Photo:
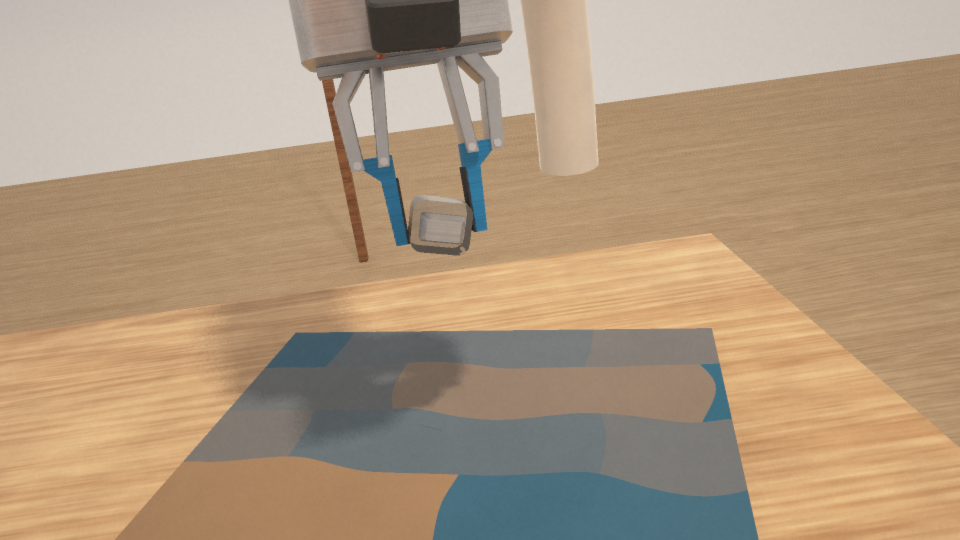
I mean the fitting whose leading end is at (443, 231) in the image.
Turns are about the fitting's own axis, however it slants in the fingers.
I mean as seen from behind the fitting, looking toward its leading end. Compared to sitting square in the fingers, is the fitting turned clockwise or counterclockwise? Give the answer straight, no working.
counterclockwise
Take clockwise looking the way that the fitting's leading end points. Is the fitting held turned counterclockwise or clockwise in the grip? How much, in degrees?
counterclockwise, 16 degrees
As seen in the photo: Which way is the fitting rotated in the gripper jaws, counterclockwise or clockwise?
clockwise
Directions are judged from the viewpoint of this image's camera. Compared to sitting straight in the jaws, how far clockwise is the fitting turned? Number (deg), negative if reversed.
16
